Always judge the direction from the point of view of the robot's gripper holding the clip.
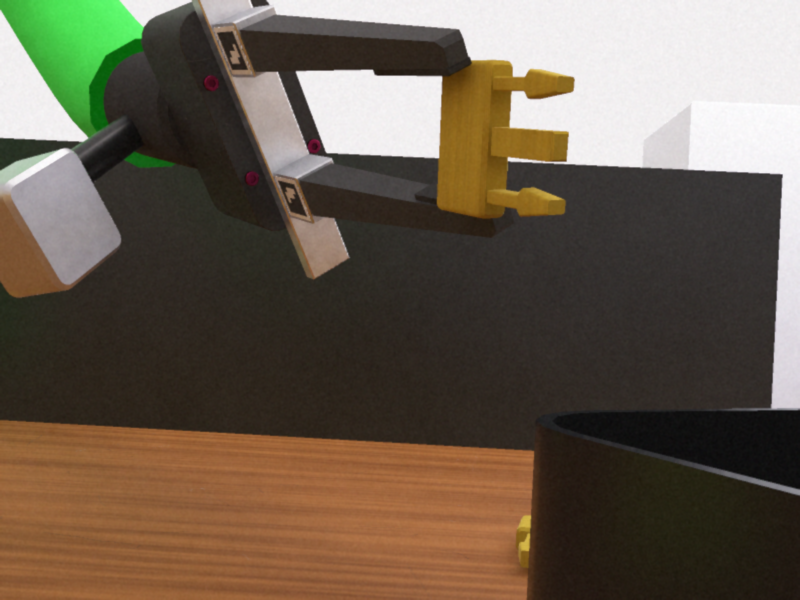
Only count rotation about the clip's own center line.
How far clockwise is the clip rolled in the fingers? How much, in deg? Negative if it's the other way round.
-24.1
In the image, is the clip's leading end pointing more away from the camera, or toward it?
Toward
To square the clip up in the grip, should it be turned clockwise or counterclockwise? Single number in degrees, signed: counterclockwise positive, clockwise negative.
-24.1
